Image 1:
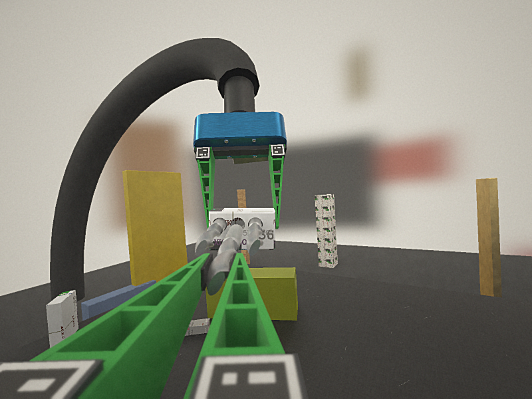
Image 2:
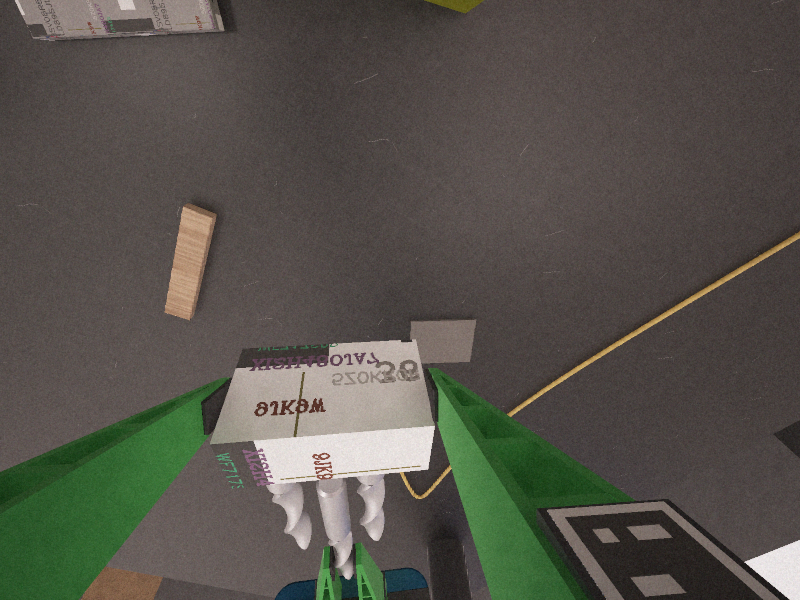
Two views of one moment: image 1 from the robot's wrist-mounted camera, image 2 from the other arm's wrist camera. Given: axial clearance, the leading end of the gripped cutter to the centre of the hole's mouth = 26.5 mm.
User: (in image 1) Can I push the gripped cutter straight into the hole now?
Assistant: Not yet. Move the gripped cutter 0.0010 m left. Then slide it straight in.
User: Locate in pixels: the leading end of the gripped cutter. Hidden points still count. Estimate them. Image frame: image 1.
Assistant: (236, 230)
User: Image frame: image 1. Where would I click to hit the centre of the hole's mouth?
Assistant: (237, 224)
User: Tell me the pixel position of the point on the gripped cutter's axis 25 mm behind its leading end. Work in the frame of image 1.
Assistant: (233, 238)
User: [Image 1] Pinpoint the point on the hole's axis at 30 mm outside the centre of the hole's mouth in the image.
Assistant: (234, 231)
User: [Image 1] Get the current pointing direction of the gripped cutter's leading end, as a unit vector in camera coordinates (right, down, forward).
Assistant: [-0.04, -0.09, 1.00]
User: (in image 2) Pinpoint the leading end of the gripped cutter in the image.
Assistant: (330, 481)
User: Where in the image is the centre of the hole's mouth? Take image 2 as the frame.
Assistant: (322, 447)
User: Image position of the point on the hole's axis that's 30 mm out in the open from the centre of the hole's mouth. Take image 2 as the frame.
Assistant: (329, 486)
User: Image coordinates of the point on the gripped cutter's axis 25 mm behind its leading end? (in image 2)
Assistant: (335, 508)
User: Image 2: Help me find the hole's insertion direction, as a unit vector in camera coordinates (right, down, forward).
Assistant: [0.03, -0.81, -0.59]
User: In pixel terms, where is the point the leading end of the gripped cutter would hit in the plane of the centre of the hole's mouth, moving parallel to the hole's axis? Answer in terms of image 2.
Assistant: (324, 446)
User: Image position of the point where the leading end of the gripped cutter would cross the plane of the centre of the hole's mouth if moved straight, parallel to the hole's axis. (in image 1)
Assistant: (238, 225)
